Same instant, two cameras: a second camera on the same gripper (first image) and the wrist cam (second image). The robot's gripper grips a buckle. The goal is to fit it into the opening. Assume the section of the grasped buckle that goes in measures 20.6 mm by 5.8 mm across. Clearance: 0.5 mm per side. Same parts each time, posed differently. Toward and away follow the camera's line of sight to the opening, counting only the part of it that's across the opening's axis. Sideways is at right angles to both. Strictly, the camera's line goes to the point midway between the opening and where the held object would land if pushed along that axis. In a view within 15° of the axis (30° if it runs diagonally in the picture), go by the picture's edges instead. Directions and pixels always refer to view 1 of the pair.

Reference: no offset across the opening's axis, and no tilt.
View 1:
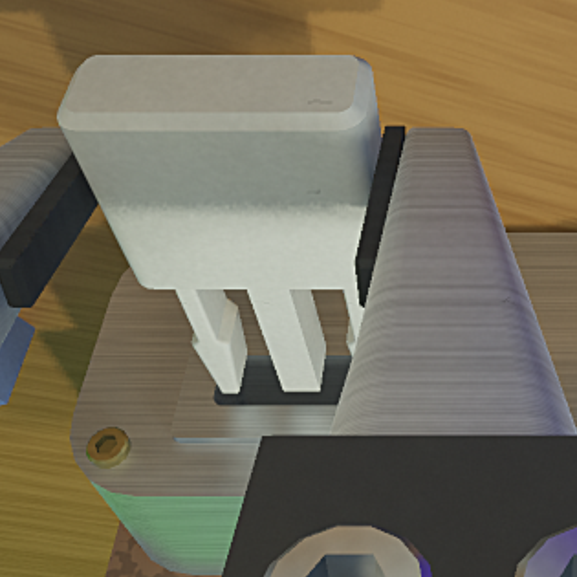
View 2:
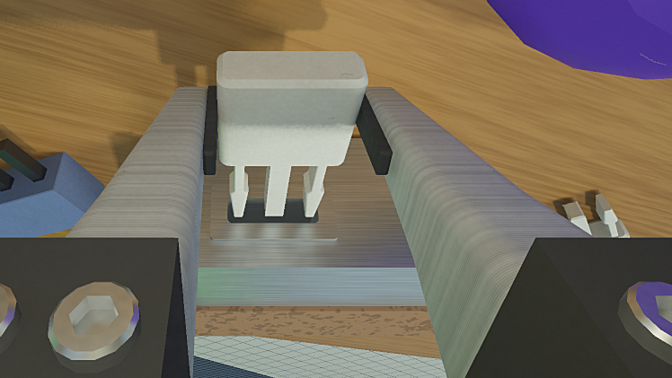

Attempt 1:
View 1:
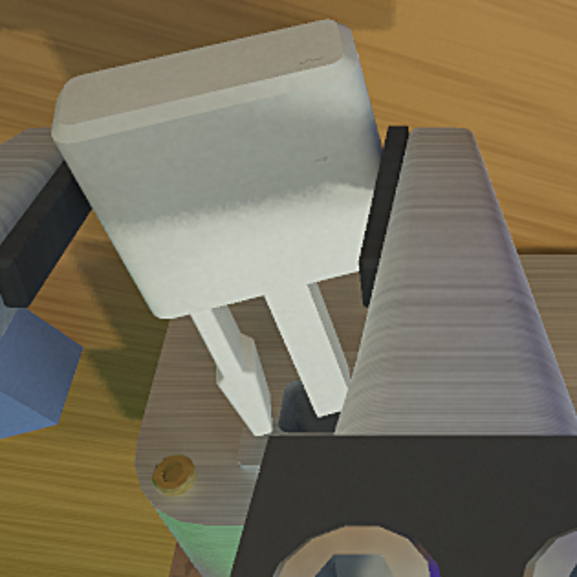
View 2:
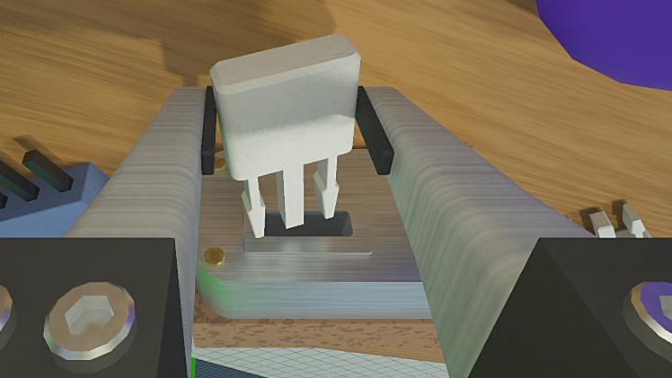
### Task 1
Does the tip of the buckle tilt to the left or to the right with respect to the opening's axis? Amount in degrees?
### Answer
4° right
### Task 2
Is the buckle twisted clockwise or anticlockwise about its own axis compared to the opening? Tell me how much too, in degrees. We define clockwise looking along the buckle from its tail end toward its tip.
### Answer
14° anticlockwise
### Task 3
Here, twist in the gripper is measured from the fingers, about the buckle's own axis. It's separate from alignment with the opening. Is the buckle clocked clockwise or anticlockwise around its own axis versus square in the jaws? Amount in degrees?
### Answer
14° anticlockwise
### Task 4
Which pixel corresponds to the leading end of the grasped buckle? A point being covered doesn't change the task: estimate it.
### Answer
(334, 393)
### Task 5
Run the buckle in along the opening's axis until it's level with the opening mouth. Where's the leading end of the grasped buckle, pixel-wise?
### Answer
(339, 410)
